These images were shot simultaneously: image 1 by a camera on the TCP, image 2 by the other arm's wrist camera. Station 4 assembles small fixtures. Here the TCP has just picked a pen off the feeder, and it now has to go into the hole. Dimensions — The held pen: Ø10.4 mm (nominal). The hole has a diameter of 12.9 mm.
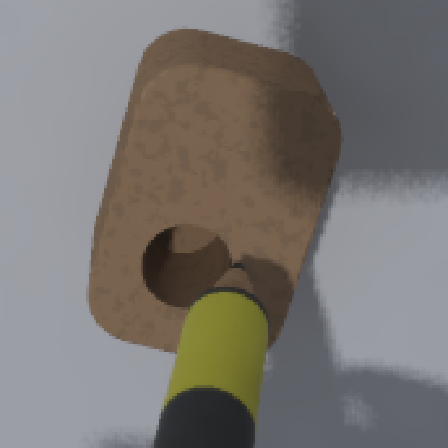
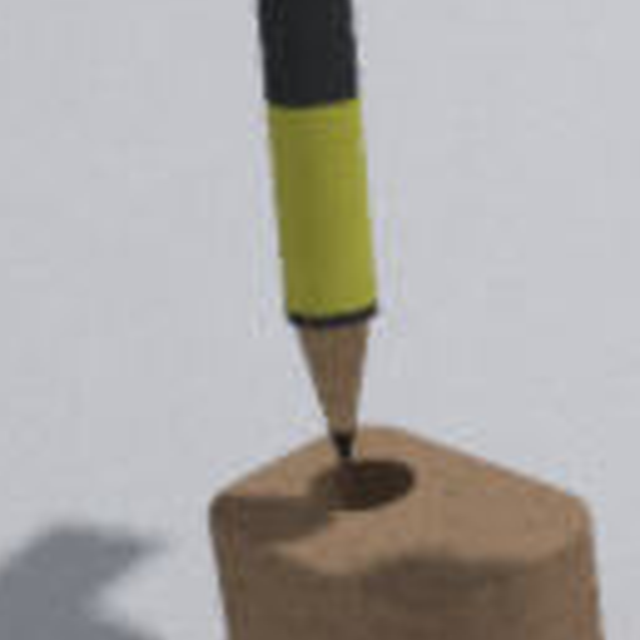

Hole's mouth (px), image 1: (186, 266)
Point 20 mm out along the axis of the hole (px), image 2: (340, 329)

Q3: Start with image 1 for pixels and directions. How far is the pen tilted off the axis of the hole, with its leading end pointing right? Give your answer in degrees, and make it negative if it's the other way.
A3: 8.6
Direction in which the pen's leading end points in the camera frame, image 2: [0.05, 0.96, 0.28]
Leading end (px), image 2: (345, 464)

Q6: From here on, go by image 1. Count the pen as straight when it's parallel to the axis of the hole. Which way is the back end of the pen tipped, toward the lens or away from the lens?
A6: Away from the lens

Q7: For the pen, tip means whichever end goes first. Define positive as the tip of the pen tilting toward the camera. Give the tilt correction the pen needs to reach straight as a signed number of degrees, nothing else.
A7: -1.6
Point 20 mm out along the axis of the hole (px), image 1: (191, 326)
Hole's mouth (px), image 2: (361, 484)
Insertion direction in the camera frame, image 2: [0.08, 0.91, 0.42]
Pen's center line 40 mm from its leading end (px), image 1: (209, 418)
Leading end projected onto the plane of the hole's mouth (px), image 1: (235, 246)

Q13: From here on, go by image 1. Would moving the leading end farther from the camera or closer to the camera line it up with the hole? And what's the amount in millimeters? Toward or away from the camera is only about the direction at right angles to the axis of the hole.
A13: Farther, 2 mm

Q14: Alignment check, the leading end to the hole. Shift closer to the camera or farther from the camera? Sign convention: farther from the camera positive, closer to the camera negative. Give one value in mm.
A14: 2
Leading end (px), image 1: (238, 264)
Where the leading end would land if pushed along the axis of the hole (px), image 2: (352, 517)

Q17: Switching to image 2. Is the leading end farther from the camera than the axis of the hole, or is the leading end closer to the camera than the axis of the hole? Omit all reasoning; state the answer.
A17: Closer

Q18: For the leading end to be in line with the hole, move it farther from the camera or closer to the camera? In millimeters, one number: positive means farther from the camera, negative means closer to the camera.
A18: 7
